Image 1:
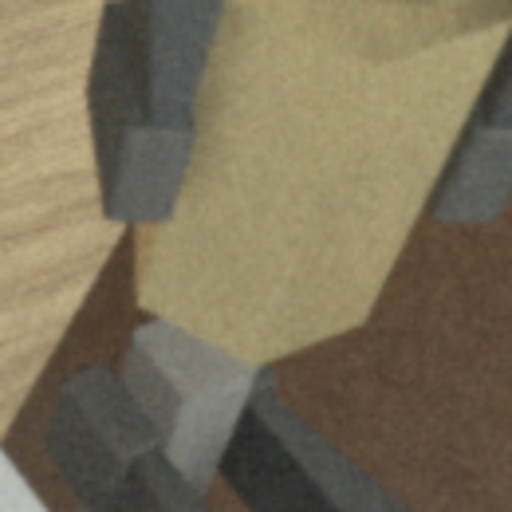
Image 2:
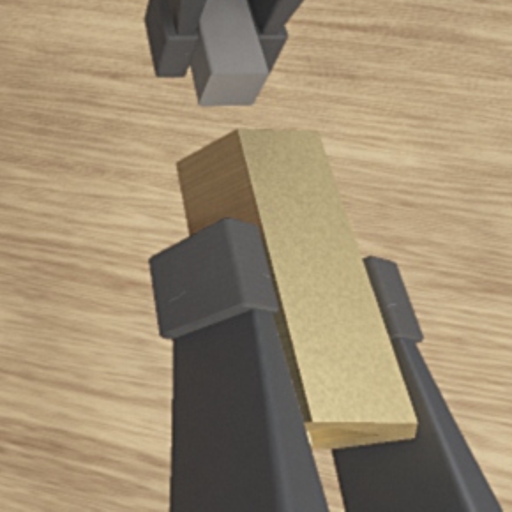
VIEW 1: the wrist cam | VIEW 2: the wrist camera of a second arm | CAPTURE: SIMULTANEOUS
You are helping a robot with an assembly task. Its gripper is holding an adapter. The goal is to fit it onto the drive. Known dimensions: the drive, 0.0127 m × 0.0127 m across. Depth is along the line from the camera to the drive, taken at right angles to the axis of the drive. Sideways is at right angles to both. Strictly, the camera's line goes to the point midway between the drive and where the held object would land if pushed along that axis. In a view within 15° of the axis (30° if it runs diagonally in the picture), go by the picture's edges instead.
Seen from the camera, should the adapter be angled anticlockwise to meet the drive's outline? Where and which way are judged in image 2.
Yes

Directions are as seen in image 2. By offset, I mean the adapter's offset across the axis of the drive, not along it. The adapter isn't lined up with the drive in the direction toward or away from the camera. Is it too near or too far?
Too near

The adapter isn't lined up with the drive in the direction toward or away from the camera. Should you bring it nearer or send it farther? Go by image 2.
Farther
